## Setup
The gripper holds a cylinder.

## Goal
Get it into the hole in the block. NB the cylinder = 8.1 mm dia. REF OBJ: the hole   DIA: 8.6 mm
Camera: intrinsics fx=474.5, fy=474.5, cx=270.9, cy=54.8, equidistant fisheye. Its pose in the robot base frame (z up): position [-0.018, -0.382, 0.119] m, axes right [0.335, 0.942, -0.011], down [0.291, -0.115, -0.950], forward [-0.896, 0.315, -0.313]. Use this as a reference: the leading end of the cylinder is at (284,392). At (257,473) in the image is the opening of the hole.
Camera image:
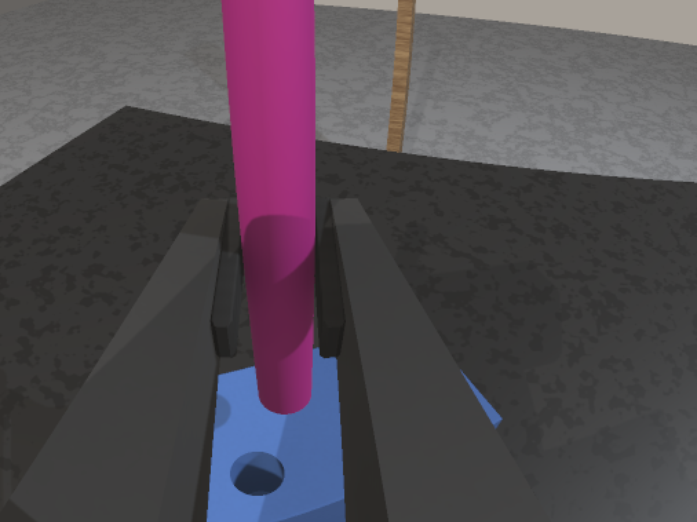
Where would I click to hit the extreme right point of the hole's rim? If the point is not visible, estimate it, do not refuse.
(284,472)
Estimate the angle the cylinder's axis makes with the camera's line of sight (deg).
31
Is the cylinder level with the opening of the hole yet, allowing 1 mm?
no
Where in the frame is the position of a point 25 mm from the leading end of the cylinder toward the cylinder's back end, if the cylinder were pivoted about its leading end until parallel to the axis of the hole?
(286,287)
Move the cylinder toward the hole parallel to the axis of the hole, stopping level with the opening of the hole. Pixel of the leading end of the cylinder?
(284,426)
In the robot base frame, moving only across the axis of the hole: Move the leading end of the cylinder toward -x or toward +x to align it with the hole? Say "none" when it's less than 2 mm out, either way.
+x
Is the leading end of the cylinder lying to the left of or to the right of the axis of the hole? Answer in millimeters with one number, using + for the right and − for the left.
5
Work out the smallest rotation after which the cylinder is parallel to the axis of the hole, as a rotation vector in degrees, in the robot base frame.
[-2, 1, 0]
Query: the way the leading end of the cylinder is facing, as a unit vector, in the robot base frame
[0.01, 0.03, -1.00]
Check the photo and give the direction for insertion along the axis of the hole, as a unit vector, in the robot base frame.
[0.00, 0.00, -1.00]
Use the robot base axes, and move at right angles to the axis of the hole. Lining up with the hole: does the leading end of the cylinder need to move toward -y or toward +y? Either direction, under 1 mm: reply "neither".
-y
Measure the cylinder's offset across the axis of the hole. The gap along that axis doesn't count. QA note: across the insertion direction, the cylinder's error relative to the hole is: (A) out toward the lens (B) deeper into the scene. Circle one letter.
B
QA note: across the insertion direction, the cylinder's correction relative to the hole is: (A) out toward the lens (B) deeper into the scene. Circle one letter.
A
